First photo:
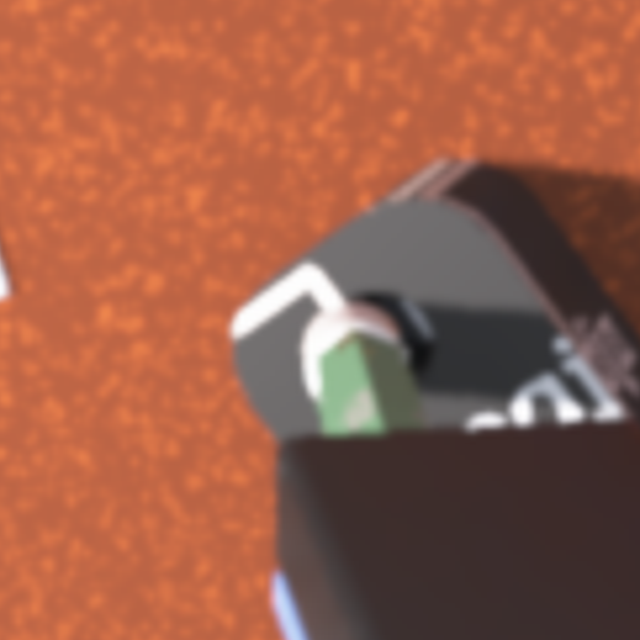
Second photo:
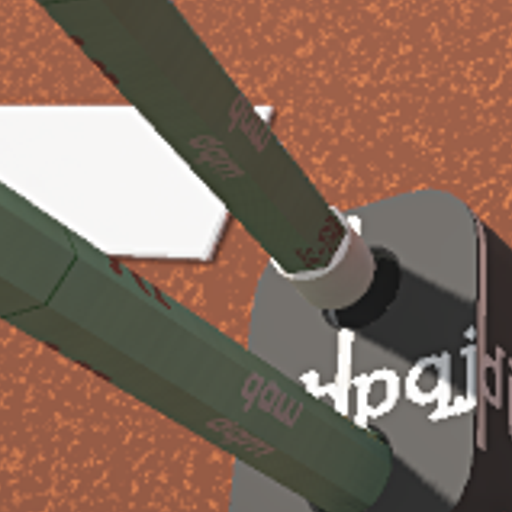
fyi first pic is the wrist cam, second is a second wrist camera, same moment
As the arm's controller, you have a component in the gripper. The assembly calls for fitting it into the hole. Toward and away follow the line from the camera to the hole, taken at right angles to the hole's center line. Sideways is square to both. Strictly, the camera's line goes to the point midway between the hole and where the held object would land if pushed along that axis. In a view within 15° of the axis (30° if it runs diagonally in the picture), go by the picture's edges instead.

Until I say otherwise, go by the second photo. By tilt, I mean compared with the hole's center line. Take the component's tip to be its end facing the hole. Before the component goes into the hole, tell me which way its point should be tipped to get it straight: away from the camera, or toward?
Toward
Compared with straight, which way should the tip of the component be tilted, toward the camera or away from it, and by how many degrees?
Toward the camera, 16.4°
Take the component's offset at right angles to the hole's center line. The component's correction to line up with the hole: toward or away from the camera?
Toward
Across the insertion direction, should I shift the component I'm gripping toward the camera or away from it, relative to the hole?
I should shift it toward the camera.
